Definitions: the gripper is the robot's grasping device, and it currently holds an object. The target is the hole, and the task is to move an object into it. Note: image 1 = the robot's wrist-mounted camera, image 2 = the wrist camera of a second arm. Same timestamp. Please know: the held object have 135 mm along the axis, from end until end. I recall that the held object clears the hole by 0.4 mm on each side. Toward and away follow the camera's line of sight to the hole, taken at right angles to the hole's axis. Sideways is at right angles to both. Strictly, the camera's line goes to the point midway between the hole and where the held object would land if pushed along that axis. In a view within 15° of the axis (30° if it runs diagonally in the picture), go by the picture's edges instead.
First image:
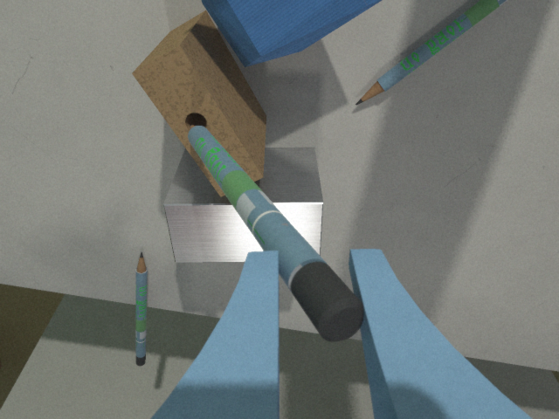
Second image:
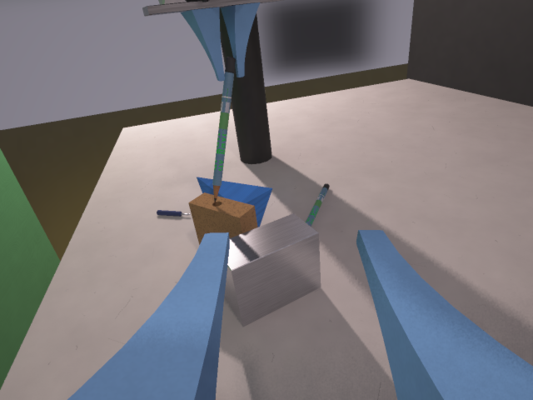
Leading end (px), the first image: [190, 125]
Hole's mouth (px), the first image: [195, 123]
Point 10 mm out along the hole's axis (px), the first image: [192, 133]
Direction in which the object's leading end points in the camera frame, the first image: [-0.36, -0.40, 0.84]
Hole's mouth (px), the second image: [217, 203]
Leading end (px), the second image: [214, 202]
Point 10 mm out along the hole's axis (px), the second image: [215, 195]
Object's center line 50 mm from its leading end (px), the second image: [220, 151]
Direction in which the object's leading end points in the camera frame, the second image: [-0.14, 0.97, 0.20]
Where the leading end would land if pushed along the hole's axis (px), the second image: [215, 204]
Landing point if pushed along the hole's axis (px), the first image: [191, 123]

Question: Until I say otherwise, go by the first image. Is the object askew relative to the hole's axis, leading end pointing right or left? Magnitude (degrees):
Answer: Left, 15 deg

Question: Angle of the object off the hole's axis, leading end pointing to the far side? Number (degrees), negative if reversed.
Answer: +18

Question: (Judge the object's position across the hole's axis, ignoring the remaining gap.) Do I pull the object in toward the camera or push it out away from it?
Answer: Pull it in toward the camera, 0.9 mm.

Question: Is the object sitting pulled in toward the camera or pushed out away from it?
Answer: Pushed out away from the camera, 0.9 mm.

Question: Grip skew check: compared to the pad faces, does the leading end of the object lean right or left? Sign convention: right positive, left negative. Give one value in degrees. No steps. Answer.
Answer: -21
